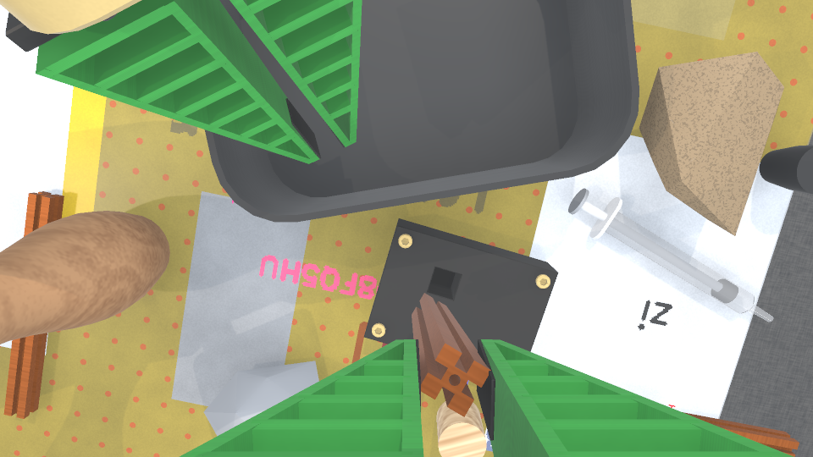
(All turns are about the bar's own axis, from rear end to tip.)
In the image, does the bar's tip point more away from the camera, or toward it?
away
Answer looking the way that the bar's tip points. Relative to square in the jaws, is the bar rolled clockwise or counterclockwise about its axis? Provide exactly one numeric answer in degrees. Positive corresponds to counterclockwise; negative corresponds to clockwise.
-30
